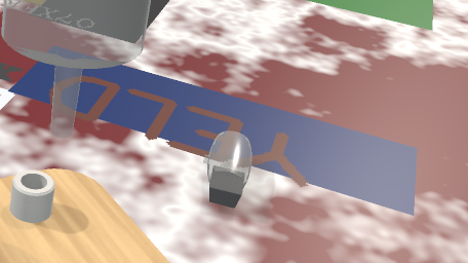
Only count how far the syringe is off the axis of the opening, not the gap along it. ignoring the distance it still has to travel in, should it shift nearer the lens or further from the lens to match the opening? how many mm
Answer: further from the lens, 8.0 mm
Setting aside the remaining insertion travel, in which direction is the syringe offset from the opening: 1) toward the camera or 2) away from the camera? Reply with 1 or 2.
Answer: 1
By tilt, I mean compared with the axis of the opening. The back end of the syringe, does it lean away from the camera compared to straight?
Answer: Yes
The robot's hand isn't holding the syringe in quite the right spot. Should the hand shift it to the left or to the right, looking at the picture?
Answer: It should shift it to the left.
